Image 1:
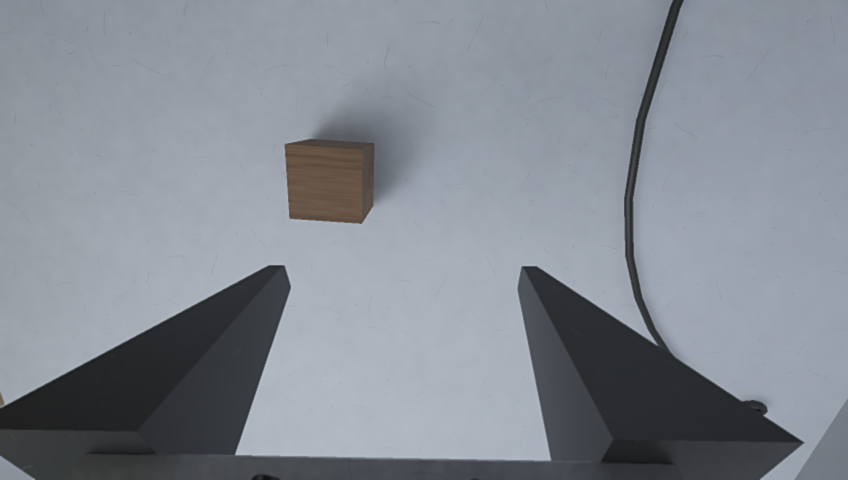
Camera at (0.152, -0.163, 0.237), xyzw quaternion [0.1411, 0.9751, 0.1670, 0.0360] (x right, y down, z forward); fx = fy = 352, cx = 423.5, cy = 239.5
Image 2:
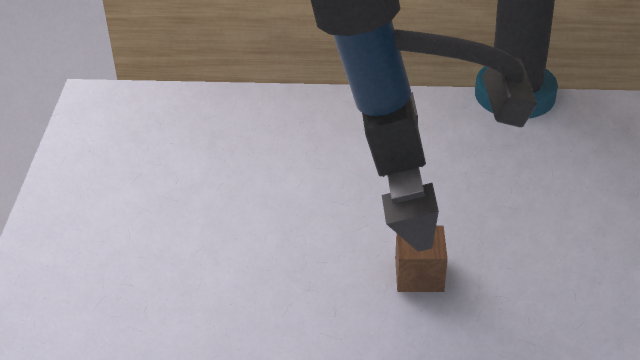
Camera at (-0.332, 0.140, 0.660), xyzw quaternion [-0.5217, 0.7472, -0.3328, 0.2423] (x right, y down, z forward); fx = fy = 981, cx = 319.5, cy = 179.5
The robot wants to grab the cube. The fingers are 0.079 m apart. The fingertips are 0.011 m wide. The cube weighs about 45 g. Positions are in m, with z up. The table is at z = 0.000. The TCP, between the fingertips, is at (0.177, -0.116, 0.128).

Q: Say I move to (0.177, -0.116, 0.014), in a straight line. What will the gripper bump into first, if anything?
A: The cube

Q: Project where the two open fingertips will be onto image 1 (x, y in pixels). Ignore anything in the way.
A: (356, 199) and (478, 199)

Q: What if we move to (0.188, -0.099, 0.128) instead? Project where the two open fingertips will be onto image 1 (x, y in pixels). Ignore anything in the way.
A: (279, 324) and (498, 326)

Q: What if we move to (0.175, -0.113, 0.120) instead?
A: (305, 272) and (521, 273)

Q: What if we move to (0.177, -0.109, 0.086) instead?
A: (329, 250) and (501, 251)

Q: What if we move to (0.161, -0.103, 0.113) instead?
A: (354, 279) and (558, 280)
